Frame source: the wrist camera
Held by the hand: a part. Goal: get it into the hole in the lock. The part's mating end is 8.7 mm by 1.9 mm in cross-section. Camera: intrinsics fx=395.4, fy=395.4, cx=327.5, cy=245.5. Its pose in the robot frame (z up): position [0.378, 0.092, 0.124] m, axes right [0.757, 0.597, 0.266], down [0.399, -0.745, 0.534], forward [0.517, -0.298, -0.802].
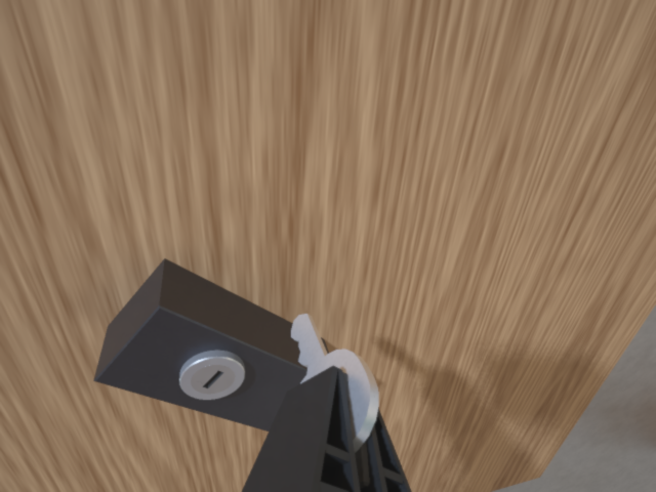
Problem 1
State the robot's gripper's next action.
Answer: Swing the part's back end 9 deg further from the camera, pivoting on its tip. Move the part 30.2 mm to the left and 24.7 mm further from the camera. Then slide it straight in.
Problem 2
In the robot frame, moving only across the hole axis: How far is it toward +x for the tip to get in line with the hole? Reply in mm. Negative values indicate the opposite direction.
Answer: -8.3
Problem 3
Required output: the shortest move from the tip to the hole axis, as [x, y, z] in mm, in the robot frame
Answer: [-8.3, -38.1, 0.0]
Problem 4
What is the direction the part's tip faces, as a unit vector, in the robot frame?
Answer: [0.08, -0.12, -0.99]
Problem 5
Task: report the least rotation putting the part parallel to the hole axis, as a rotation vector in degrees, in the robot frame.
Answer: [7, 5, 0]
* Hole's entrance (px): [213, 379]
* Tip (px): [298, 319]
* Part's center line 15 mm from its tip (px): [309, 348]
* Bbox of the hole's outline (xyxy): [202, 370, 224, 388]
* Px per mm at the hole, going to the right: 3.1
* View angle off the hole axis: 50 deg
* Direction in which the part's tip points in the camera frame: [-0.27, -0.40, 0.87]
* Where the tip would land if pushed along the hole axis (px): [295, 310]
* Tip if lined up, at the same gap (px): [213, 390]
